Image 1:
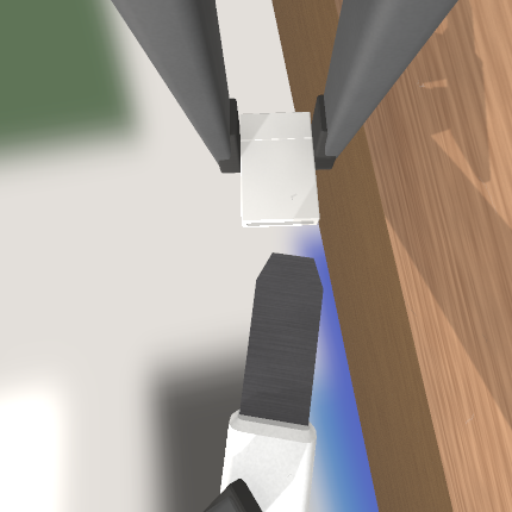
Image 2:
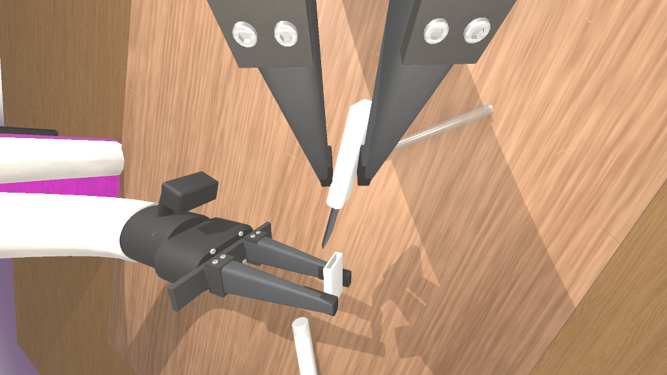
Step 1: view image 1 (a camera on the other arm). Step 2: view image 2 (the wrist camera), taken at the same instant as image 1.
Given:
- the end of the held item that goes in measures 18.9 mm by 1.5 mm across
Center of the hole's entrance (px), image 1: [280, 223]
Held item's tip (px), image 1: [293, 255]
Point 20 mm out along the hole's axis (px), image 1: [284, 290]
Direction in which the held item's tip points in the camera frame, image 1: [0.13, -0.99, 0.09]
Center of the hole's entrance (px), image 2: [333, 260]
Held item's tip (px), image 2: [325, 243]
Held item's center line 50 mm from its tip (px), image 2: [339, 193]
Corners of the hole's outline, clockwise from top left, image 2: [336, 252], [340, 253], [330, 268], [325, 267]
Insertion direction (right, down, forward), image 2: [0.01, 0.95, 0.30]
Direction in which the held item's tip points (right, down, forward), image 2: [-0.22, 0.81, 0.54]
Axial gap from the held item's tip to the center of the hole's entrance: 11.6 mm
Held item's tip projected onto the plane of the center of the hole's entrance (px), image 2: [326, 256]
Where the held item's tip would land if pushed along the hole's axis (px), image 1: [290, 216]
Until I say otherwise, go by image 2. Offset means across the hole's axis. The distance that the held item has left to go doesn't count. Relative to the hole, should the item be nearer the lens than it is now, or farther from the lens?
Nearer
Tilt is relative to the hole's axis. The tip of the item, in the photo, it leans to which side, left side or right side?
left
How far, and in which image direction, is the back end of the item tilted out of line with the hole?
13° to the right
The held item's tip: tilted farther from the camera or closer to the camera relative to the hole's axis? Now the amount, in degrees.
Farther, 17°
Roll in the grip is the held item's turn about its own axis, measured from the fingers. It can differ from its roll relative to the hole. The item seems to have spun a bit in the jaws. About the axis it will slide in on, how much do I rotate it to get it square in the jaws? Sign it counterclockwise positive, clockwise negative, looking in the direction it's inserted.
22°
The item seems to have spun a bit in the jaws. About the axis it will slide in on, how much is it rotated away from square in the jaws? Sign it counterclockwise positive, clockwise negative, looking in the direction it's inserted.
-22°
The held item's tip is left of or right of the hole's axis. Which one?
Left
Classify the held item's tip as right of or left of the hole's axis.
Left
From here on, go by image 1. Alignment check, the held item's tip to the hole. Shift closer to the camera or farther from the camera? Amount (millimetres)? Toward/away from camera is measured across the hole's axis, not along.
Farther, 7.4 mm
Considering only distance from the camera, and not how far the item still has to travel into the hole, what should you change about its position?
Move it farther from the camera
